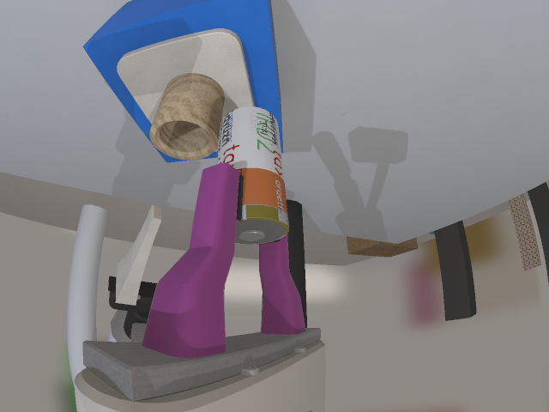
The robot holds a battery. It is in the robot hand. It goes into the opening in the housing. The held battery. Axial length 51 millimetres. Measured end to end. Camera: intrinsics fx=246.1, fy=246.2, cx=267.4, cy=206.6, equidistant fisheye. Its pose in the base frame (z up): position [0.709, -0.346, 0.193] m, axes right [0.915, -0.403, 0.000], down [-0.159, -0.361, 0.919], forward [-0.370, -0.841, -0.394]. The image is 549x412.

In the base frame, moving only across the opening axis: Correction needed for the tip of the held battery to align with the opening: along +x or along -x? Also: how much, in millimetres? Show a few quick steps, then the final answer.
Move right ≈ -31.3 mm, along [0.76, -0.64, 0.00]
Move farther from the camera ≈ 26.2 mm, along [-0.64, -0.76, 0.00]
x: -31.3 × 0.76 + 26.2 × -0.64 = -40.6 mm
Answer: -x, 40.6 mm

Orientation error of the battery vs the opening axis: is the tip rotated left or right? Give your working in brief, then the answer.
Tip at x=249, y=127
50 mm back along its center line: x=251, y=233
If it were straight, that would be at x=244, y=236
The difference has a component of 5.3 px right
At about 2.8 px/mm, that's 5.3 / 2.8 = 1.9 mm
Its tail end leans asin(1.9 / 50) = 2° that way, so its tip points left
Answer: left

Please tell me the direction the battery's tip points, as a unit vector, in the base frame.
[-0.07, -0.03, -1.00]

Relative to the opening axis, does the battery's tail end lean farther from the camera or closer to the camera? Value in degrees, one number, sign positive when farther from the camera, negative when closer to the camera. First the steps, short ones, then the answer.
If it were straight, the battery would be seen about 48° from end-on
It's seen about 45° from end-on
Its tail end leans 48 - 45 = 3° closer to the camera, so its tip points farther from the camera
Answer: -3

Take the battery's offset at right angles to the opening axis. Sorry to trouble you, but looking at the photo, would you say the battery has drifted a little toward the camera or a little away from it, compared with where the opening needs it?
toward

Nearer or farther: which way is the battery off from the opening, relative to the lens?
Nearer

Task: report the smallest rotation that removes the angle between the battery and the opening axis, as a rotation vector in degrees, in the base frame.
[2, -4, 0]

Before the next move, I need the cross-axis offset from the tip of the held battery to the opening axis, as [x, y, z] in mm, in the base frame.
[-40.8, 0.2, 0.0]
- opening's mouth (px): x=183, y=140
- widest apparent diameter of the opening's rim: 50 px
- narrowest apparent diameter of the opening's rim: 31 px
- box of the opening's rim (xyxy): [158, 123, 208, 155]
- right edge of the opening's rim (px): x=208, y=143
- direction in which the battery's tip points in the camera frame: [-0.06, -0.89, 0.44]
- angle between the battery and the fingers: 4 degrees
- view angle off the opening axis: 53 degrees
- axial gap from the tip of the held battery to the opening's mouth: 7.4 mm
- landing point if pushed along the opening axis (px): x=249, y=116
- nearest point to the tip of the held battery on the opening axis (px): x=180, y=151
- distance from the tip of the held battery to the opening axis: 40.8 mm
